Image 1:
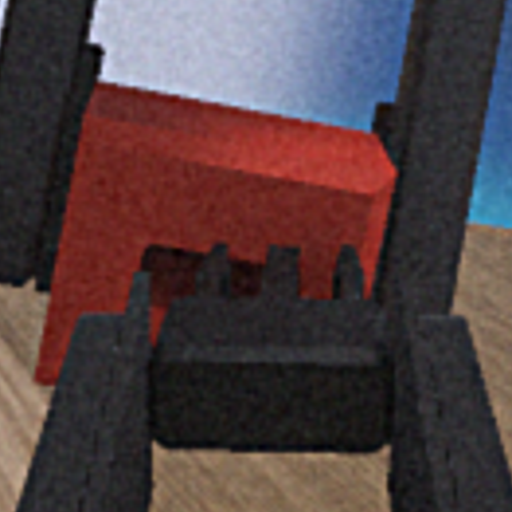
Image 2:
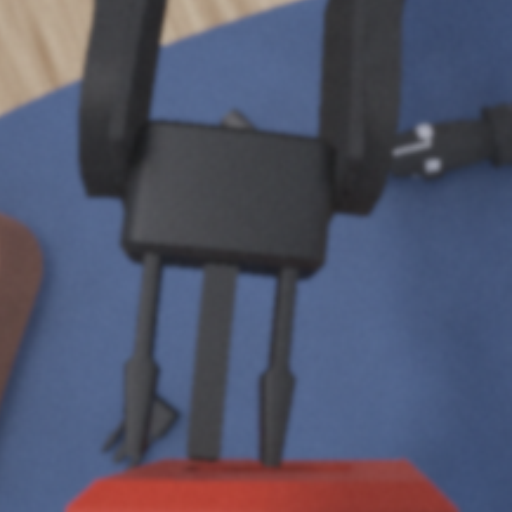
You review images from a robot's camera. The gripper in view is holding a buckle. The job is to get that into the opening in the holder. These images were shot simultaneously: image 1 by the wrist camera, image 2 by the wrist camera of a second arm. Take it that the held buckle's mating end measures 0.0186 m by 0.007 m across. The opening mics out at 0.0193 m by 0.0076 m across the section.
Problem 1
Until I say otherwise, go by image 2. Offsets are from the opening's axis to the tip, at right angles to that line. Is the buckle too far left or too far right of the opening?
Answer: left
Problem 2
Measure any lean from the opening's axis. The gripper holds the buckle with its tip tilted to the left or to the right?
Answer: The tip is tilted to the left.
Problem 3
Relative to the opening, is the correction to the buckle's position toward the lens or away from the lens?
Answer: Away from the lens
